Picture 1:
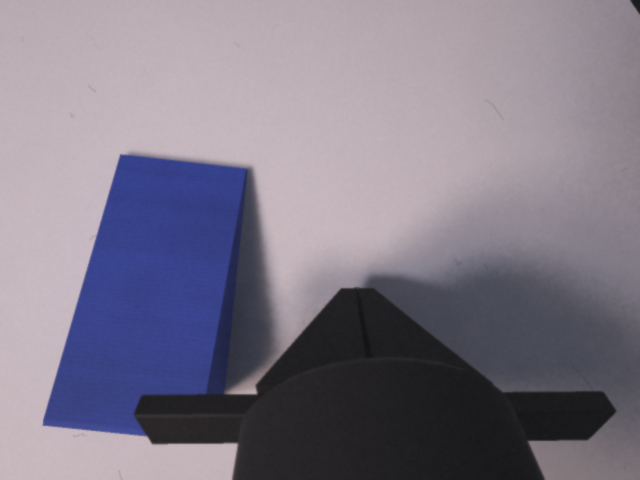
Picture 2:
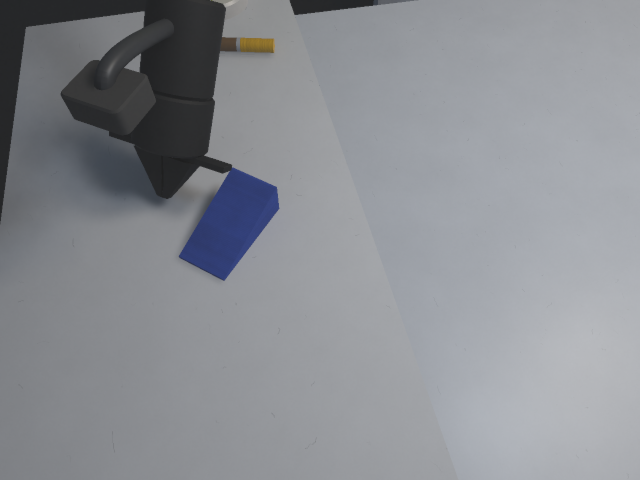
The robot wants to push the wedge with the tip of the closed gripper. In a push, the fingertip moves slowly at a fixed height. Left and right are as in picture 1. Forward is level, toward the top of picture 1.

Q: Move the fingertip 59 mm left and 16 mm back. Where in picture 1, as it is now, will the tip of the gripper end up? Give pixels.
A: (197, 336)

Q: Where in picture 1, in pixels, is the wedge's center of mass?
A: (159, 314)

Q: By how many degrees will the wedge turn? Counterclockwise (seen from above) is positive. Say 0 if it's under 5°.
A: -28
